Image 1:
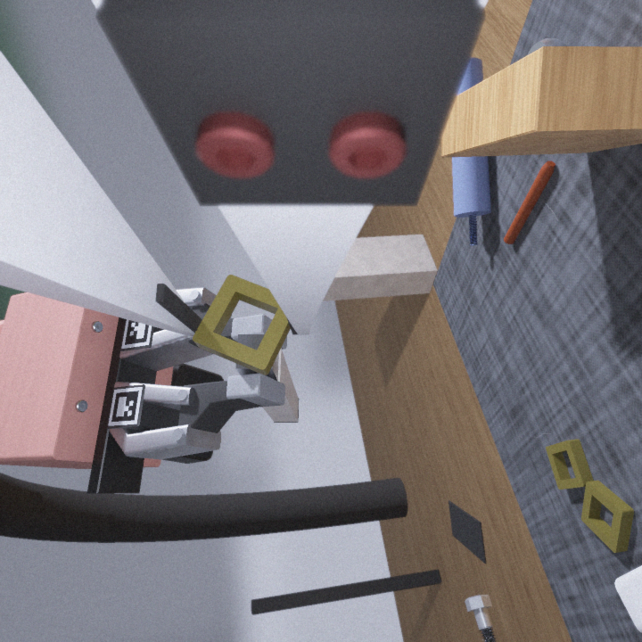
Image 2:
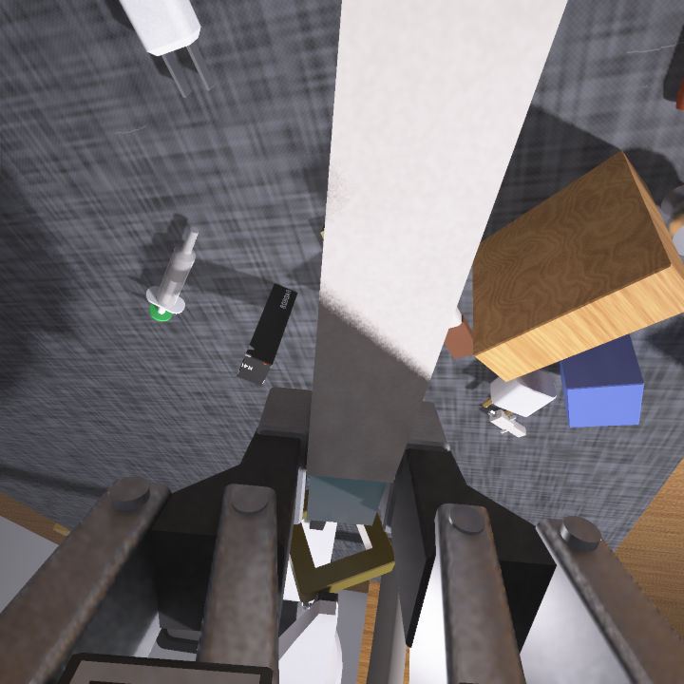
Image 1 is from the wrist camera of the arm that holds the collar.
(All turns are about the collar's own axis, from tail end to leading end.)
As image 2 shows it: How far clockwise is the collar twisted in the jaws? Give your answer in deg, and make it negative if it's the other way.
-23

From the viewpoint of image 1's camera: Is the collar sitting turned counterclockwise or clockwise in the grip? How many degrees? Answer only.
Clockwise, 23°

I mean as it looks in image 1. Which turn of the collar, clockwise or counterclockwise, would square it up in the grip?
Counterclockwise
